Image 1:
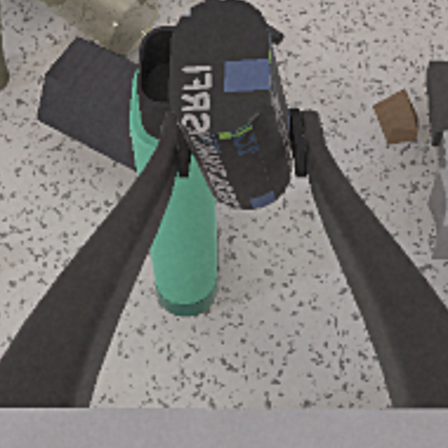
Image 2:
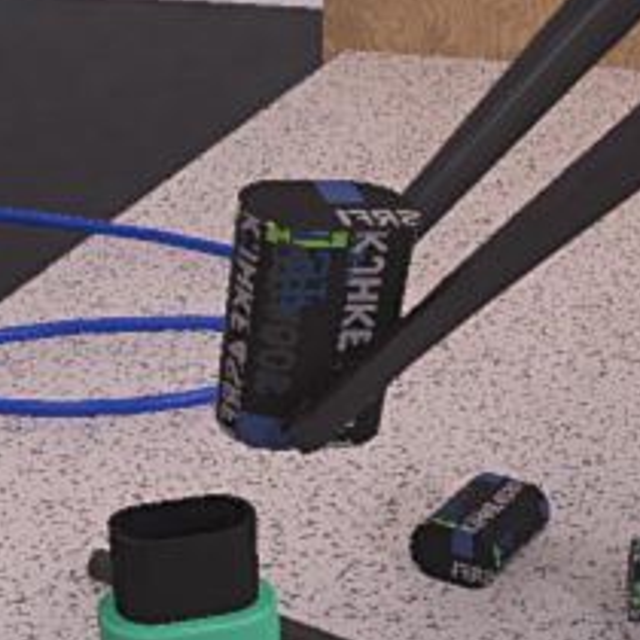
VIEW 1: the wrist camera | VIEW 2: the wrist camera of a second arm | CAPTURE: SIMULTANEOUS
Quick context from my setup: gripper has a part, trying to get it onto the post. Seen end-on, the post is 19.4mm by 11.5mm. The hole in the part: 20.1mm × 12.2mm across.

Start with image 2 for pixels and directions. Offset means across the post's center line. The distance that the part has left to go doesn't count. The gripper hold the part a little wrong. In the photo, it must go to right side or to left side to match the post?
Left side
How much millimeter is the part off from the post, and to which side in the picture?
15.9 mm to the right
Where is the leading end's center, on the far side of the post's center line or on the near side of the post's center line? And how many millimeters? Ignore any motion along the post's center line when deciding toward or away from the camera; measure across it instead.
20.4 mm to the far side
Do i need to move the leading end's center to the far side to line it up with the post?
no
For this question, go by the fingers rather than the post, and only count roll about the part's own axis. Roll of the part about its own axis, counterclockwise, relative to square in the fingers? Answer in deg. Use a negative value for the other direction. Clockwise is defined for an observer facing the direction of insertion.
0
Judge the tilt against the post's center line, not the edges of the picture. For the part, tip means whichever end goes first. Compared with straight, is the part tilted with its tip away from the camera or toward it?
It's tilted with its tip away from the camera.
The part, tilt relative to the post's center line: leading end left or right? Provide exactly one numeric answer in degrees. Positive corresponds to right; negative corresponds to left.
-8
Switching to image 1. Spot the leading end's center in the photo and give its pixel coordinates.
(248, 147)
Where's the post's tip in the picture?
(167, 65)
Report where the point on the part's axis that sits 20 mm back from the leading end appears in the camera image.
(231, 96)
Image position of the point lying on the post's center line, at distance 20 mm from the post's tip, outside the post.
(161, 1)
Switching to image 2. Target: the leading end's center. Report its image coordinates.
(297, 420)
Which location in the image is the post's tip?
(182, 518)
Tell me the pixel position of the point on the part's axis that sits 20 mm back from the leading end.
(317, 287)
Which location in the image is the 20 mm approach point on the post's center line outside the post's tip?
(173, 371)
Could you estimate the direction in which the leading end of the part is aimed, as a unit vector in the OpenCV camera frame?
[-0.14, 0.75, 0.65]
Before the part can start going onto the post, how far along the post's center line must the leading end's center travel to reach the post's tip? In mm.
4.0 mm
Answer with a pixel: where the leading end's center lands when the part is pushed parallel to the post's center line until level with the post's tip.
(297, 447)
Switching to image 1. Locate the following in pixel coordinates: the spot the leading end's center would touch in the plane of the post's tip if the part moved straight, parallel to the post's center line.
(248, 158)
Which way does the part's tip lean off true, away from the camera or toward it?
Away
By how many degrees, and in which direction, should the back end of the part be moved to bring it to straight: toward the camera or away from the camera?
5°, away from the camera
